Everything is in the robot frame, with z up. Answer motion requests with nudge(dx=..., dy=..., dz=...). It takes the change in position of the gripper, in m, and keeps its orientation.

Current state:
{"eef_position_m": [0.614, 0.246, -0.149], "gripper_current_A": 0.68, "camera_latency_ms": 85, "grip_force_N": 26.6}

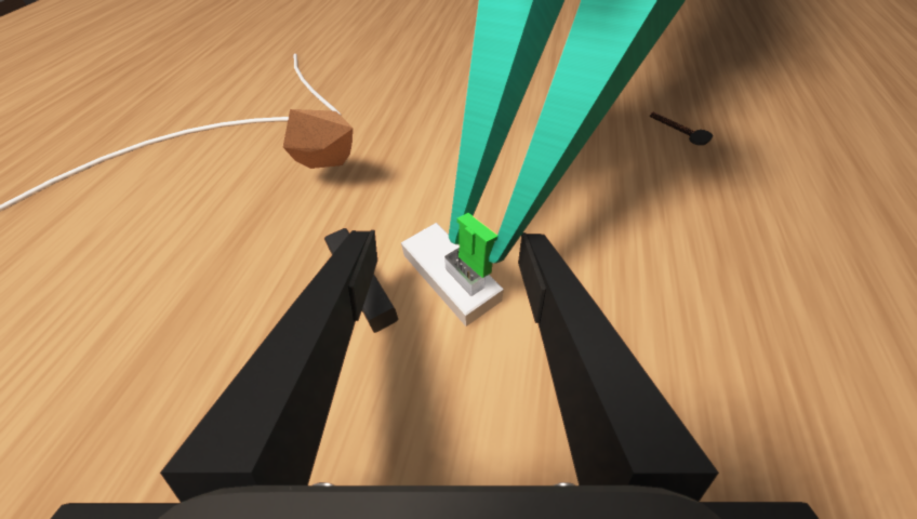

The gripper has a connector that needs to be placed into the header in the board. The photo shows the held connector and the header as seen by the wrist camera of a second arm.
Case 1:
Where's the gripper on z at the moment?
-0.149 m

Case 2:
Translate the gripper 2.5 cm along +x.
nudge(dx=0.025, dy=0.000, dz=0.000)

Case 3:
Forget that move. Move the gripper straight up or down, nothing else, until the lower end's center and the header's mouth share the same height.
nudge(dx=0.000, dy=0.000, dz=-0.001)

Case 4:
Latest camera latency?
85 ms
